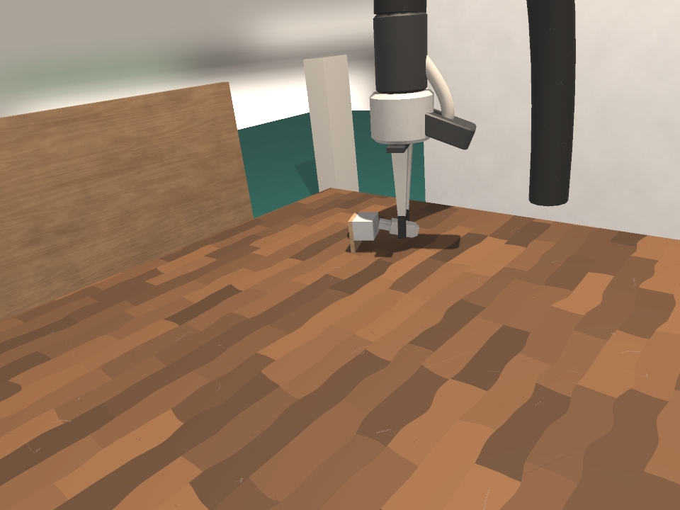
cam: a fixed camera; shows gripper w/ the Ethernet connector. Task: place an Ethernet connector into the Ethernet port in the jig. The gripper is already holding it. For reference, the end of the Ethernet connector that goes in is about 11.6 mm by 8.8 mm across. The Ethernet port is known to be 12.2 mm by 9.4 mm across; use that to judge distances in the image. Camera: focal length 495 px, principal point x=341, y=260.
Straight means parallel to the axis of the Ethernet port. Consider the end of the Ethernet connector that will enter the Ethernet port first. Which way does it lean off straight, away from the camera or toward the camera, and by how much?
Toward the camera, 16.4°

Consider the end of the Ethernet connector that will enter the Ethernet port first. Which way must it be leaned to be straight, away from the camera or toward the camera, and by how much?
Away from the camera, 16.4°

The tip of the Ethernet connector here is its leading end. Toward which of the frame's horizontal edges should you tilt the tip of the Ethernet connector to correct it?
Toward the bottom edge

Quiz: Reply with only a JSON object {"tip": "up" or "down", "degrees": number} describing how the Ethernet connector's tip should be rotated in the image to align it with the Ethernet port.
{"tip": "down", "degrees": 10.5}

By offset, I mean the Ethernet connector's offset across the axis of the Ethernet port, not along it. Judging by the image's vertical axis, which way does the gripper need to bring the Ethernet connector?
Down

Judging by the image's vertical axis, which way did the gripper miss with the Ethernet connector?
Up
